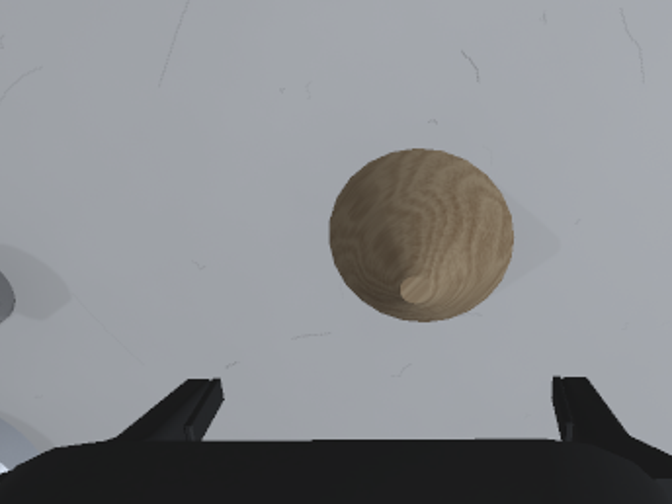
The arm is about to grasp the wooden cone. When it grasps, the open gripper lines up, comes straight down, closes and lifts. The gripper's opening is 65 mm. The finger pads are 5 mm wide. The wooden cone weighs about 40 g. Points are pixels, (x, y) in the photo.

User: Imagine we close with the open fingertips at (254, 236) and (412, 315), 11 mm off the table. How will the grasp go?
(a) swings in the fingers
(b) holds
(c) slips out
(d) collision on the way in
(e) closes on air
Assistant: d
